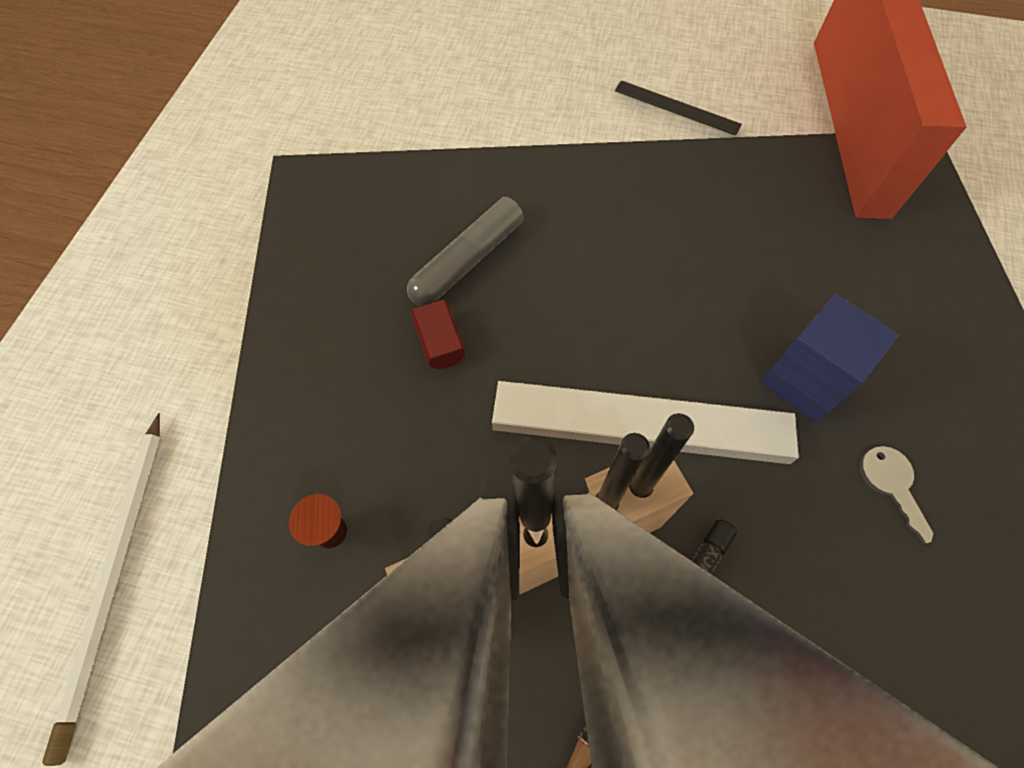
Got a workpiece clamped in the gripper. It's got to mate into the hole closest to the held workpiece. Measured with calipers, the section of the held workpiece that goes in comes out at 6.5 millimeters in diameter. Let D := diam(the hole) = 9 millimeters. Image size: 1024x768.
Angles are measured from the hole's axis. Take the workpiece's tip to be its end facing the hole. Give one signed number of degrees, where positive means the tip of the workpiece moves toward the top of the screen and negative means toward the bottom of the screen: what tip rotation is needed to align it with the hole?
-4.5
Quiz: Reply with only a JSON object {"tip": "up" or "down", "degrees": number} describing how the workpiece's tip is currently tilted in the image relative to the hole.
{"tip": "up", "degrees": 4.5}
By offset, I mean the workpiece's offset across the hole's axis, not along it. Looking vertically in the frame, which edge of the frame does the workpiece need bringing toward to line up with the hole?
The top edge
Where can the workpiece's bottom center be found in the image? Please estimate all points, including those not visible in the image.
[536, 541]
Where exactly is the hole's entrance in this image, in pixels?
[535, 534]
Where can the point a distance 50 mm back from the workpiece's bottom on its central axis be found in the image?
[535, 518]
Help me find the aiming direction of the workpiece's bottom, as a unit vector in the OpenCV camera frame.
[0.04, 0.36, 0.93]
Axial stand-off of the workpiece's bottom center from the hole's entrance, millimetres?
Unclear from nearly end-on: roughly 2 to 25 mm. A side view would help.
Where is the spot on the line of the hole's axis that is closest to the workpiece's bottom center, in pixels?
[536, 527]
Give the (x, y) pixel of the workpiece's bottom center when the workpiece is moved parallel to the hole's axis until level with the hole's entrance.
[535, 547]
